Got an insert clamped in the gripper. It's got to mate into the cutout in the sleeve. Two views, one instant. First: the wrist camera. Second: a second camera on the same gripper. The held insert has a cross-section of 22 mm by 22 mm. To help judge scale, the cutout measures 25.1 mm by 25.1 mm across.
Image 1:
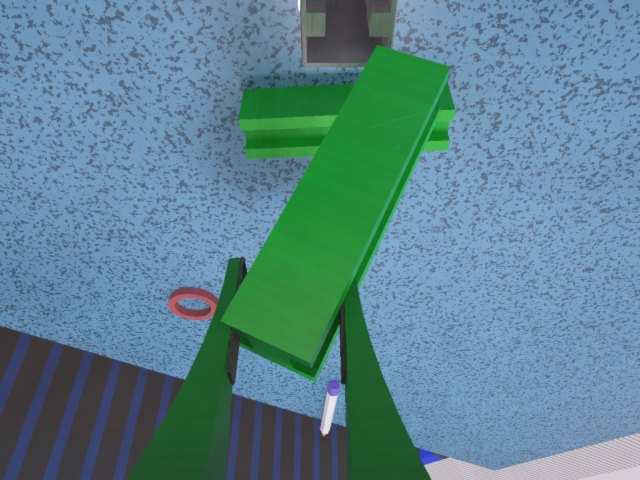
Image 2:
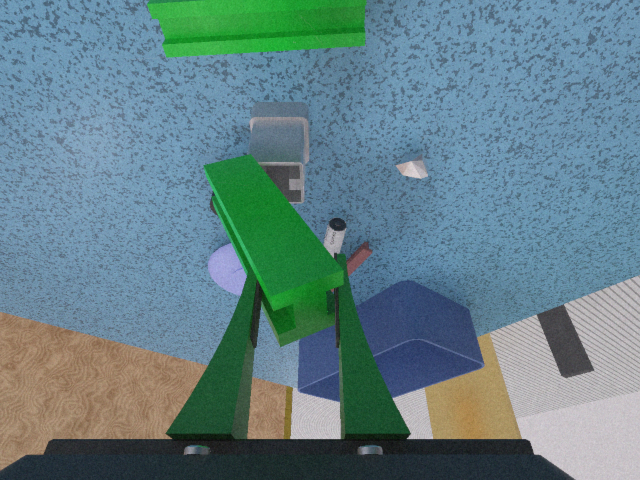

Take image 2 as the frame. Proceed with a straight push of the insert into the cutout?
No. Swing the insert's tail end 21.0° left and 20.3° away from the camera, pivoting on its tip. Move the insert 21.3 mm right and 7.5 mm away from the camera. Then guide it straight in.
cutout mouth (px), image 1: (347, 25)
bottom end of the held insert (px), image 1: (409, 83)
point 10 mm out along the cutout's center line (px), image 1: (349, 42)
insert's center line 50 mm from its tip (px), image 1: (341, 215)
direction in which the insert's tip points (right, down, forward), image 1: [0.43, -0.82, 0.38]
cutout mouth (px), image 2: (276, 184)
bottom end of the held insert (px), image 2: (232, 180)
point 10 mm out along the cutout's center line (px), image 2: (274, 198)
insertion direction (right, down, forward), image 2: [0.00, -0.77, 0.63]
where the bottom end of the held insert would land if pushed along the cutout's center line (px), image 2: (235, 165)
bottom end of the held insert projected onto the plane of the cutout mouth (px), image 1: (405, 62)
